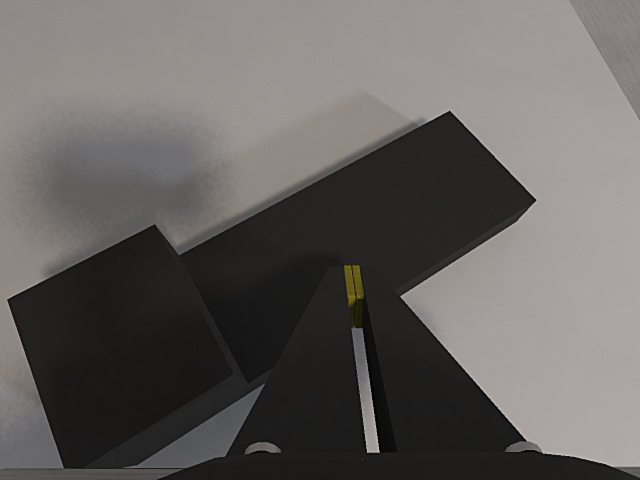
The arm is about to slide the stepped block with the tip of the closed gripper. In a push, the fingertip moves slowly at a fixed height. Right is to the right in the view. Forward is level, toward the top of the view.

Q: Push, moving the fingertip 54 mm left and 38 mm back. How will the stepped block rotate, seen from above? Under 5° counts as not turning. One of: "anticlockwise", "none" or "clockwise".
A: clockwise

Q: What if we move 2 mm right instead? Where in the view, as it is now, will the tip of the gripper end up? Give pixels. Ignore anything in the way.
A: (357, 280)

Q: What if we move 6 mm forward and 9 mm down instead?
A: (348, 273)

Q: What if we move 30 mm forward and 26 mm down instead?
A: (343, 228)

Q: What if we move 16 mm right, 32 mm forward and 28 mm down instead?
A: (384, 226)

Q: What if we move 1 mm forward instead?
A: (350, 278)
